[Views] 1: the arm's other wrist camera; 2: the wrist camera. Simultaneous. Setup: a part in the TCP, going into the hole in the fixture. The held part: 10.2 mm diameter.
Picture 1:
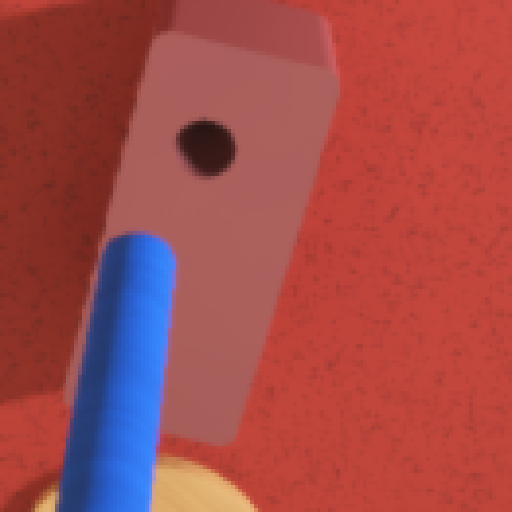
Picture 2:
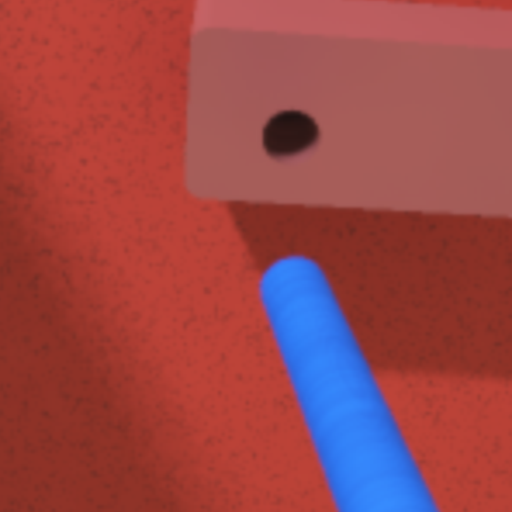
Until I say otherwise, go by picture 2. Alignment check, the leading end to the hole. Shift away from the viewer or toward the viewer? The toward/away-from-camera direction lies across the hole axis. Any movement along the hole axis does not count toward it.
toward

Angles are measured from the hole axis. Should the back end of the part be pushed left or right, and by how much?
Left, 8°

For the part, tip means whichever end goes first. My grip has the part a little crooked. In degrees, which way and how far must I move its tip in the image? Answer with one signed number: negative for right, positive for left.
-8°

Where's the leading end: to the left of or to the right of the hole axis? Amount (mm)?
2.5 mm left

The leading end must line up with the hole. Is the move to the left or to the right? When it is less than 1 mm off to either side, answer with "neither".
right

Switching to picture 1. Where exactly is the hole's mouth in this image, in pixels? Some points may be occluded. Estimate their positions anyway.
(204, 149)

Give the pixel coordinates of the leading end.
(138, 260)

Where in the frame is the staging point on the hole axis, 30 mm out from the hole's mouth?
(197, 233)

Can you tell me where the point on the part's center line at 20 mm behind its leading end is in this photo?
(124, 360)

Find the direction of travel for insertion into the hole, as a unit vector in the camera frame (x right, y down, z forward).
[0.05, -0.29, 0.96]

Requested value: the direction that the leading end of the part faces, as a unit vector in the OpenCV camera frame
[0.06, -0.42, 0.90]

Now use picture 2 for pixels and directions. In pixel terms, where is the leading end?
(292, 286)

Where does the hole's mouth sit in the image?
(291, 137)

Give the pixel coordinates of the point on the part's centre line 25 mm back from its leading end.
(327, 368)

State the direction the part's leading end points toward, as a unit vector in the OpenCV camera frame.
[-0.20, -0.44, 0.88]

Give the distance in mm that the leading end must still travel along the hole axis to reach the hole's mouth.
43.8 mm

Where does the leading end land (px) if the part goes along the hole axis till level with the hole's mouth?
(282, 178)

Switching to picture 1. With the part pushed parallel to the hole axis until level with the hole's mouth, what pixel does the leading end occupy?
(159, 132)

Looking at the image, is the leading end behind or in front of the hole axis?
in front

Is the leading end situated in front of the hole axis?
yes

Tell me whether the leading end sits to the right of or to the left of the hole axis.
left
